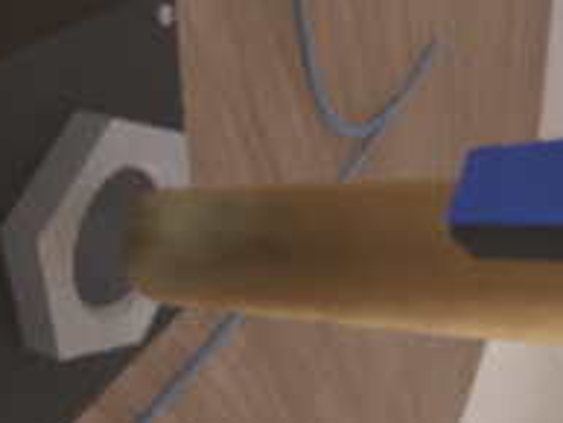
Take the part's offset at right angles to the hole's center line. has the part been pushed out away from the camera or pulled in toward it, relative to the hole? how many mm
pushed out away from the camera, 5.3 mm
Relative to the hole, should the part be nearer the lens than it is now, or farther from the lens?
Nearer
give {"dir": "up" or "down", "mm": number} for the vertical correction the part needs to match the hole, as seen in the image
{"dir": "down", "mm": 1.5}
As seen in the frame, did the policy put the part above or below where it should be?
Above
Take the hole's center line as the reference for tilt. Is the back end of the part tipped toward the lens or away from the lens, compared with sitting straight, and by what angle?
Toward the lens, 27°
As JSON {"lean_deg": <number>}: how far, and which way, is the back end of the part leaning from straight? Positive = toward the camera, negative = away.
{"lean_deg": 27}
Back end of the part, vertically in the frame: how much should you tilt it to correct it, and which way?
8°, down
